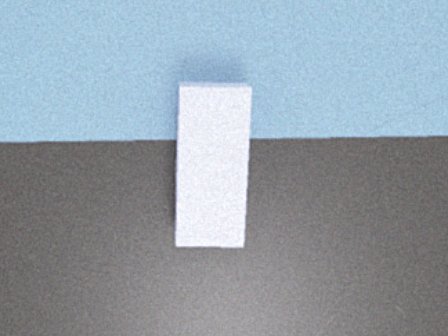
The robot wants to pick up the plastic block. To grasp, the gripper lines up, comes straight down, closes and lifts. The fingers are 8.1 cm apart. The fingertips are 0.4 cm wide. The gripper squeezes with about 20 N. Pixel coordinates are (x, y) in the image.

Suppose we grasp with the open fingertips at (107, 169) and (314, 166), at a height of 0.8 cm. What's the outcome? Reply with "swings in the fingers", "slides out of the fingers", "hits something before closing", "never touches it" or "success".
success
